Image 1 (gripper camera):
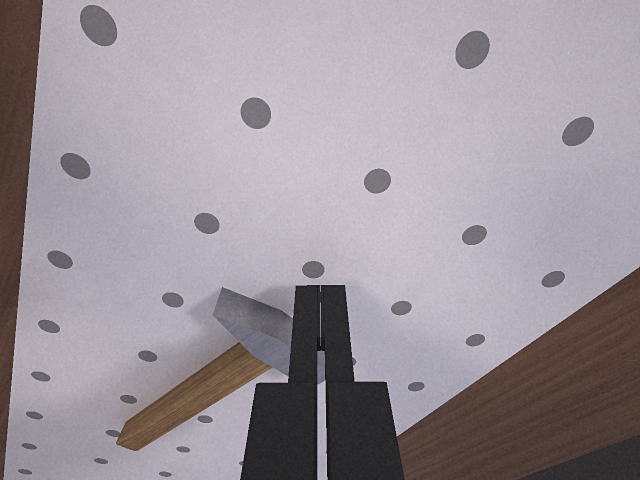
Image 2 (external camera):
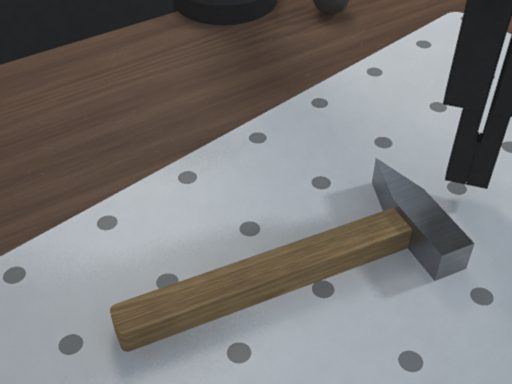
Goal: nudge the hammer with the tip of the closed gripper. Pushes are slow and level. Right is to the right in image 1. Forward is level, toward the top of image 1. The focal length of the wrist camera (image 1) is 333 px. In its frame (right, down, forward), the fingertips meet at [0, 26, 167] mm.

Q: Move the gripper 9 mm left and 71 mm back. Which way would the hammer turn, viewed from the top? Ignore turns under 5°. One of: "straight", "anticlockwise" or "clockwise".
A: clockwise
